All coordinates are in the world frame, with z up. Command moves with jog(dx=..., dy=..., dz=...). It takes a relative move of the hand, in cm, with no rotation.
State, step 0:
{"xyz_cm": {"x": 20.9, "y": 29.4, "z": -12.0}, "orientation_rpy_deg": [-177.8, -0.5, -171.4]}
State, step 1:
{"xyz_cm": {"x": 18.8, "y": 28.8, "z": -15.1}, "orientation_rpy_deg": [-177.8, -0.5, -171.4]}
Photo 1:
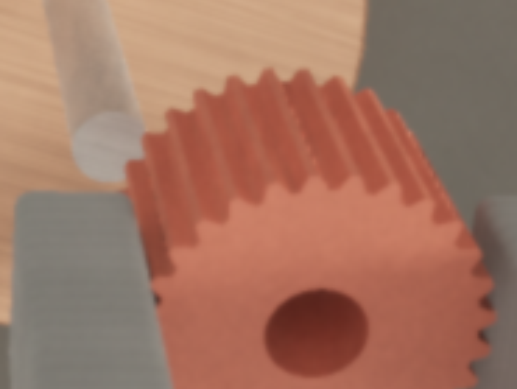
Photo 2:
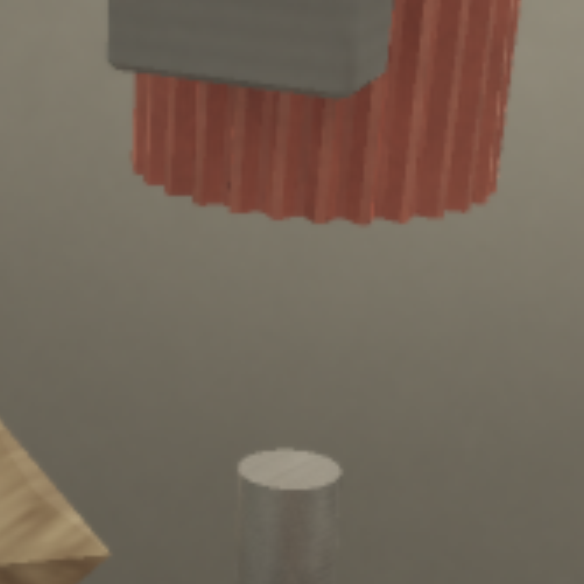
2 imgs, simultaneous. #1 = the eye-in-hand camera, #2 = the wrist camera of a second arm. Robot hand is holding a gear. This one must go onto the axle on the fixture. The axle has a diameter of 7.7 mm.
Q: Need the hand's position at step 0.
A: {"x": 20.9, "y": 29.4, "z": -12.0}
